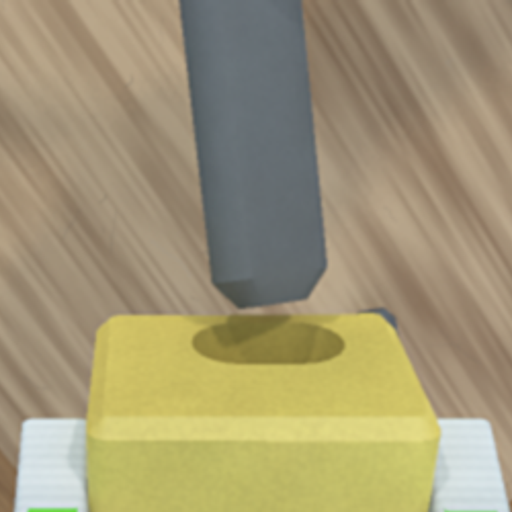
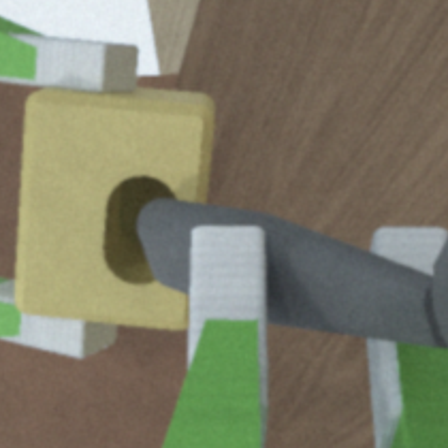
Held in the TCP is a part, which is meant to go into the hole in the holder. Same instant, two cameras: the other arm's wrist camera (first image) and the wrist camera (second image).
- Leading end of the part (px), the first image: [272, 304]
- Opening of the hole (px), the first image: [267, 342]
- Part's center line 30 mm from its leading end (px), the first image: [248, 82]
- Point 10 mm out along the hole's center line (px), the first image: [272, 274]
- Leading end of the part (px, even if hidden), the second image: [162, 241]
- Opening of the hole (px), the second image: [140, 230]
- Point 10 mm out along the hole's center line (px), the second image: [136, 241]
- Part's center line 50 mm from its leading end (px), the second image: [279, 272]
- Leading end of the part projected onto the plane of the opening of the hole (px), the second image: [163, 237]
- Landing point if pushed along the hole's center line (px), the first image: [271, 329]

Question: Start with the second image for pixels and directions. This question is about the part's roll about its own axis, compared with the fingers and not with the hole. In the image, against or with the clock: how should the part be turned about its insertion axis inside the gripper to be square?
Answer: with the clock

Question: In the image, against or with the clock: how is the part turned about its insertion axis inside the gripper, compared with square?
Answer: against the clock

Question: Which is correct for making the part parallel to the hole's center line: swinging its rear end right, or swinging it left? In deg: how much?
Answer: Left, 22.3°

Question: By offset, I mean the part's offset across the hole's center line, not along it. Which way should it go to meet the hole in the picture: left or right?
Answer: Left

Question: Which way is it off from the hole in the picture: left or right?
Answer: Right

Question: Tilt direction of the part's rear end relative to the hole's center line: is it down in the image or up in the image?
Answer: Up

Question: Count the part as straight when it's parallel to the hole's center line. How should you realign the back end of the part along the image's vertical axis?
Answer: Tilt it down

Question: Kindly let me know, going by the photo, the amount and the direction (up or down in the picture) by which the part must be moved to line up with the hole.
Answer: Up, 1 mm

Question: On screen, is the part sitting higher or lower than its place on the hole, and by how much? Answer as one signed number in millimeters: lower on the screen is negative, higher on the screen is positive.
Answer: -1 mm

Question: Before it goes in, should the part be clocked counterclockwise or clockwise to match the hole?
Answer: clockwise

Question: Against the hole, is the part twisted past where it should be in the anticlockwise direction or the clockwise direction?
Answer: anticlockwise
